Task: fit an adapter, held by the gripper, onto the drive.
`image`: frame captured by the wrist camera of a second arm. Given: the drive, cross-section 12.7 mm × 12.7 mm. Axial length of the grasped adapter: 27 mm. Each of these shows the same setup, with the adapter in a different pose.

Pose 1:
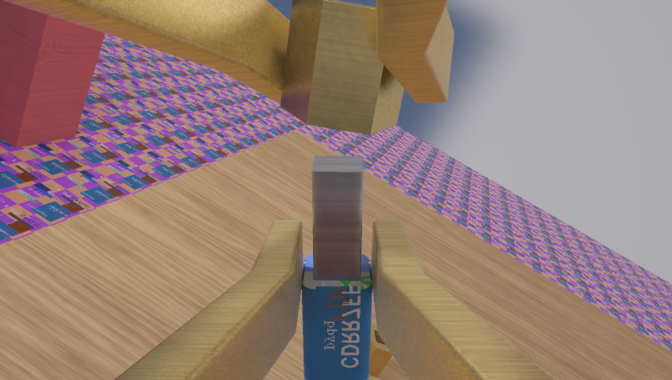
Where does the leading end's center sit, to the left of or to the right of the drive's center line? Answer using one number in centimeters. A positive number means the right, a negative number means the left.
0.01

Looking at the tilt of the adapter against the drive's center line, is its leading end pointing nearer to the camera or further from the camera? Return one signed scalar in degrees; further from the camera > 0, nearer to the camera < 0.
0

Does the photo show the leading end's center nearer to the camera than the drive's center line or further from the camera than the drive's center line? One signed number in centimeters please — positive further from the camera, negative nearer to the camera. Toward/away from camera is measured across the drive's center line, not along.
0.27
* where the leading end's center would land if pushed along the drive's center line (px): [338, 160]
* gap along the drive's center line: 1.14 cm

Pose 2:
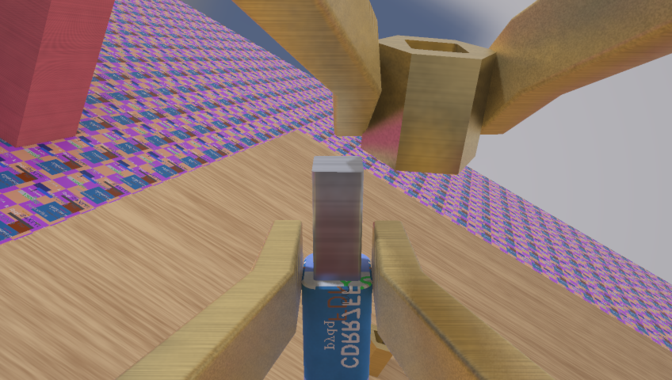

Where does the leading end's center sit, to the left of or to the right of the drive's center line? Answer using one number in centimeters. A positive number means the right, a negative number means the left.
2.03

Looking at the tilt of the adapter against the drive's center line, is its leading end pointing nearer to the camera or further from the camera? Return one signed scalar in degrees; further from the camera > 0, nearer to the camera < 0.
4

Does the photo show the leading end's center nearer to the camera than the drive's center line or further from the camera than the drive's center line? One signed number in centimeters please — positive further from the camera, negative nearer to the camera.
0.30
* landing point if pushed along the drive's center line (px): [417, 162]
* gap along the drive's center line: 0.26 cm

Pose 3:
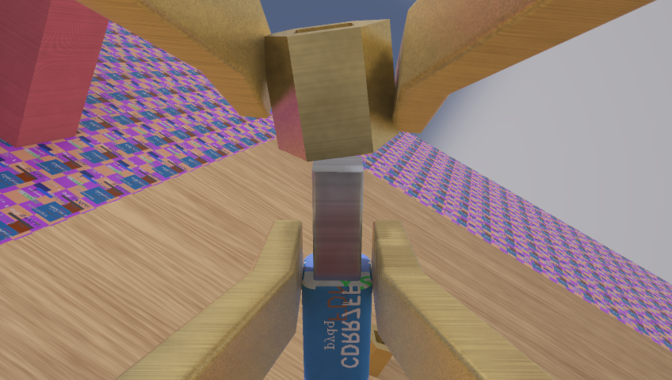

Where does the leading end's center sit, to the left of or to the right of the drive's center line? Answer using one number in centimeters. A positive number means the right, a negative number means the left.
0.02

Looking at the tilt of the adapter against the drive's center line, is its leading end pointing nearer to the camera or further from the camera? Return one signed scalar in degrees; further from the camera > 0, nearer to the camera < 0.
0

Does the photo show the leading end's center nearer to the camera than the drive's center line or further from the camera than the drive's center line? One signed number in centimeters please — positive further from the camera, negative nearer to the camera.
-0.31
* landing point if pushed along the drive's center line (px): [338, 167]
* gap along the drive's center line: 0.66 cm

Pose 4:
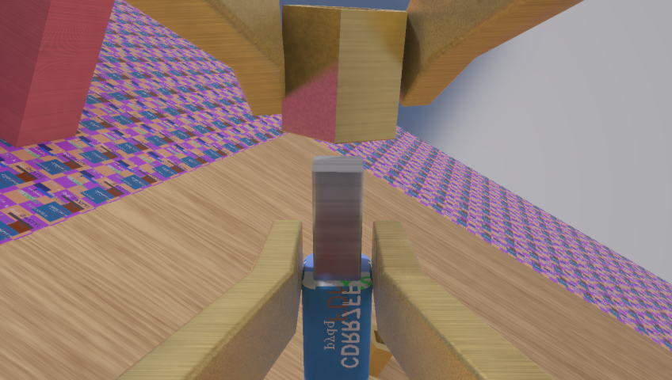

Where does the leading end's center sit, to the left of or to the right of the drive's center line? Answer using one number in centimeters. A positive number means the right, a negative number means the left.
0.07

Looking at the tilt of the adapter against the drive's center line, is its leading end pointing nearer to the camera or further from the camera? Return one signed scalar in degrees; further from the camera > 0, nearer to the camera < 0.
0

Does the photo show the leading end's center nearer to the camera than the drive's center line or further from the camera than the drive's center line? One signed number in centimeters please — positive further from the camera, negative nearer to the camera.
-0.45
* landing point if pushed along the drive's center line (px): [340, 169]
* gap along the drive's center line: 1.06 cm

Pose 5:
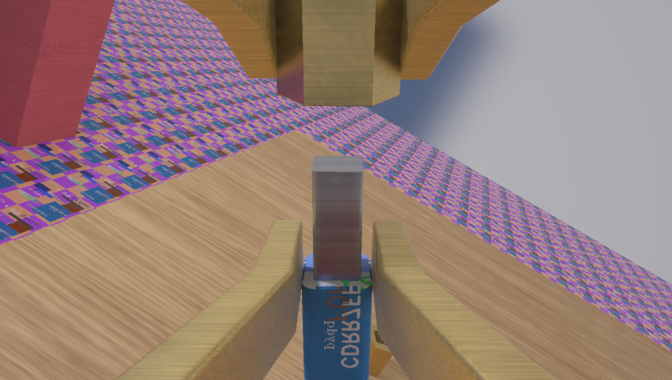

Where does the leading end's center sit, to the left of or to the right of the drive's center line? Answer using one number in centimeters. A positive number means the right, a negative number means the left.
0.00

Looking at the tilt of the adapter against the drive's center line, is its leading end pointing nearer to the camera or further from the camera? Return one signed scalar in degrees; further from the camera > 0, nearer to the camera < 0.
0

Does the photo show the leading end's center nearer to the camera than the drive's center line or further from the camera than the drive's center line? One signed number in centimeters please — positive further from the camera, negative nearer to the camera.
0.00
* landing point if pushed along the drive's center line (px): [337, 163]
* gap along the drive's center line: 1.73 cm

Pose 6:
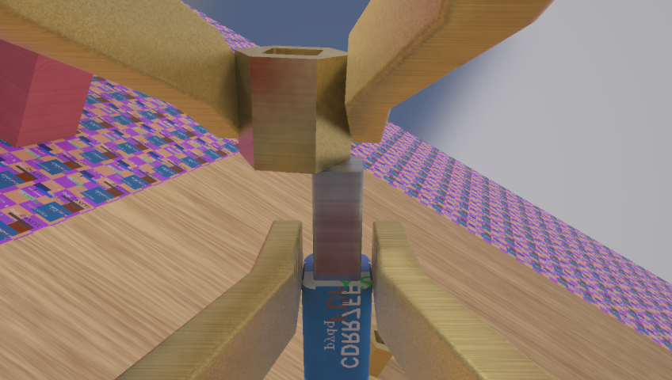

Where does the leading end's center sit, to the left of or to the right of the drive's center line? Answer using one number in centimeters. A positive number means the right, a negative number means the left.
-1.12

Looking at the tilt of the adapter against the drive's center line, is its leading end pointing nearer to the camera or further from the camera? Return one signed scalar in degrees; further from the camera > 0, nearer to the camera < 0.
0

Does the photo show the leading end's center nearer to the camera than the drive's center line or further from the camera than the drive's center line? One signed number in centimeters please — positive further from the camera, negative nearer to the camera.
0.48
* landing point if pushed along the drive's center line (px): [294, 158]
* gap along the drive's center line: 0.05 cm

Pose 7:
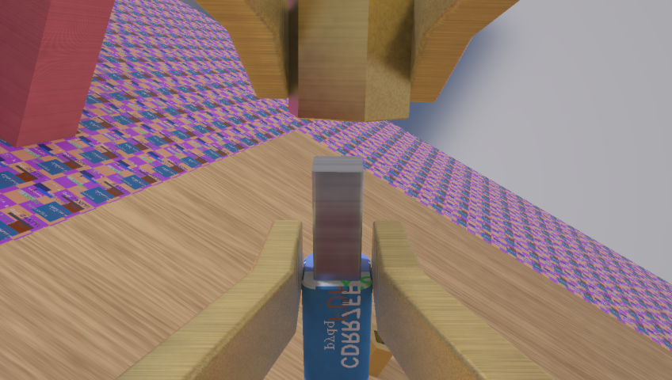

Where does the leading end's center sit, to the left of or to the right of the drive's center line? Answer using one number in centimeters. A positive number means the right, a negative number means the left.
0.20

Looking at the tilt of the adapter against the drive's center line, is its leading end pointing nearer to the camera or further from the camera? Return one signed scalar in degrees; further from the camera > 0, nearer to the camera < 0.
-8

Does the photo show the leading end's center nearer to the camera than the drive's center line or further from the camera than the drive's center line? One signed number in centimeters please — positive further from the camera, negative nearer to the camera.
-0.39
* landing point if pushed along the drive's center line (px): [345, 168]
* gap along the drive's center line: 1.32 cm

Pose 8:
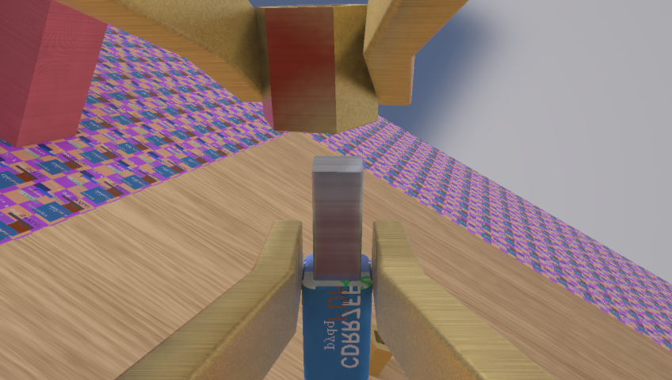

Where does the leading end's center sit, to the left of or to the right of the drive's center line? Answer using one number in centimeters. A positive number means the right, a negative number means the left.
-0.46

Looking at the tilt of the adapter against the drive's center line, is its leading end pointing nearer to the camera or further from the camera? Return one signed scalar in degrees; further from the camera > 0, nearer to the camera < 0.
0

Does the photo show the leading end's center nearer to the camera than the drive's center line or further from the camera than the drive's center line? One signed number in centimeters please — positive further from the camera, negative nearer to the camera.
0.19
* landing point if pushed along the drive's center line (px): [319, 161]
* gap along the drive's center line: 1.09 cm
